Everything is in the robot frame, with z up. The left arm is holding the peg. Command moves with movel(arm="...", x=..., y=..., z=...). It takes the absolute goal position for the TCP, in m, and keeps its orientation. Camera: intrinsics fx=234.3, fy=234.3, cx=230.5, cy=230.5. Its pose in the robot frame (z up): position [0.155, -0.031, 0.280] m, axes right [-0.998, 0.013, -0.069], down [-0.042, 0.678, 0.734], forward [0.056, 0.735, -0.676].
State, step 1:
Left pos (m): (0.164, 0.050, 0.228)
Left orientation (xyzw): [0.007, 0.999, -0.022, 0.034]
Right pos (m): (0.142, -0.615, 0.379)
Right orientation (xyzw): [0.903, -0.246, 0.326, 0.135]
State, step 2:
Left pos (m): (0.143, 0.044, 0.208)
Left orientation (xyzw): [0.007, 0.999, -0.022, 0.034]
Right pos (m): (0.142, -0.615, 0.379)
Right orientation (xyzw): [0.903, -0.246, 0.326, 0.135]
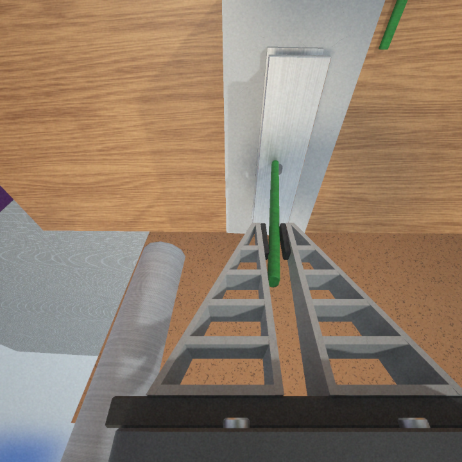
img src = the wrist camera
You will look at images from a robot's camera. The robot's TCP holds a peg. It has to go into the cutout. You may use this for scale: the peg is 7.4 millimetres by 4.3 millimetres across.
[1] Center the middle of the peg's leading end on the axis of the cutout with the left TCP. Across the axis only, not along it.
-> movel(arm="left", x=0.141, y=0.047, z=0.208)

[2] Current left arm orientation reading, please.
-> [0.007, 0.999, -0.022, 0.034]

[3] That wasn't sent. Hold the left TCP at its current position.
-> movel(arm="left", x=0.143, y=0.044, z=0.208)
